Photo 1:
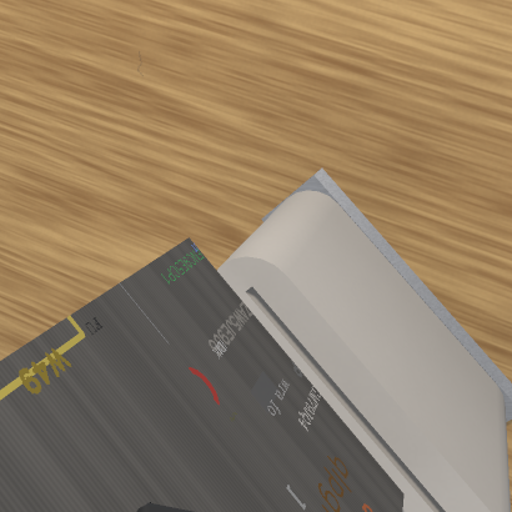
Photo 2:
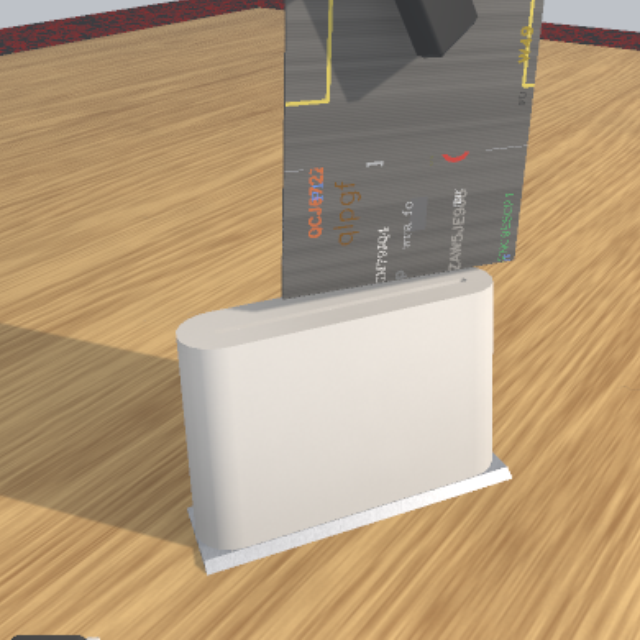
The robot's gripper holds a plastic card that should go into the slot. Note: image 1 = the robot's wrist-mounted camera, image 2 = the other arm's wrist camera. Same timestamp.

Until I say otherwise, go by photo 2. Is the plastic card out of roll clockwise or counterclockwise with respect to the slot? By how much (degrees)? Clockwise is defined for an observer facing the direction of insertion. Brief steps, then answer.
Across its tip, its midline runs from [288, 297] to [507, 260]
Matched to the slot, that would run from [288, 297] to [508, 260]
So it's rolled about 0°
Final answer: 0°
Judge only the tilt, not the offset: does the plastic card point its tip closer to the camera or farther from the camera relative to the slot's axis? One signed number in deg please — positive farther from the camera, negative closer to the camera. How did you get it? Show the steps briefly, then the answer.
Tip at [404, 278]
30 mm back along its center line: [413, 143]
If it were straight, that would be at [400, 139]
The difference has a component of 3.1 px closer to the camera
At about 1.21 px/mm, that's 3.1 / 1.21 = 2.6 mm
Its back end leans asin(2.6 / 30) = 5° that way, so its tip points farther from the camera
Final answer: 5
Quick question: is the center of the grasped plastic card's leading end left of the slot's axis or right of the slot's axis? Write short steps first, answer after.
Tip at [404, 278], slot at [347, 304]
Gap along the axis ≈ 2.4 mm
Pushed straight in, it lands at [404, 288]
Its miss has a component of 57.3 px right
Scale that way ≈ 4.84 px/mm
Offset = 57.3 / 4.84 = 11.8 mm
Final answer: Right
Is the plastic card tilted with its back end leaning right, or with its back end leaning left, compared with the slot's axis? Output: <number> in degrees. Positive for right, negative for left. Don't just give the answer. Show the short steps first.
Tip at [404, 278]
30 mm back along its center line: [413, 143]
If it were straight, that would be at [400, 139]
The difference has a component of 11.8 px right
At about 5.02 px/mm, that's 11.8 / 5.02 = 2.4 mm
Its back end leans asin(2.4 / 30) = 5° that way, so its tip points left
Final answer: 5
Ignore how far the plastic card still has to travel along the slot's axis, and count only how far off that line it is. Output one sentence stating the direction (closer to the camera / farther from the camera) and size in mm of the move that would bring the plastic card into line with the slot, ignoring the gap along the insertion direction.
Move it 6.9 mm closer to the camera.
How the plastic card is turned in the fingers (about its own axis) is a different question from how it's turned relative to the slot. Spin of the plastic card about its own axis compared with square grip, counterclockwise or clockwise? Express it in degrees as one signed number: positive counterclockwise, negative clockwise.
-24
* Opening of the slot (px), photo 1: [356, 414]
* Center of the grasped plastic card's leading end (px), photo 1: [292, 363]
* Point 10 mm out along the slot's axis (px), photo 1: [345, 451]
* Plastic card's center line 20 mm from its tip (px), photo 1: [262, 421]
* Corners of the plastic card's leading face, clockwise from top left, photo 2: [287, 296], [506, 259], [509, 261], [289, 299]
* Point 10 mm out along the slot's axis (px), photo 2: [345, 258]
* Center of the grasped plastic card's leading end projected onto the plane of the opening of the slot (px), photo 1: [295, 356]
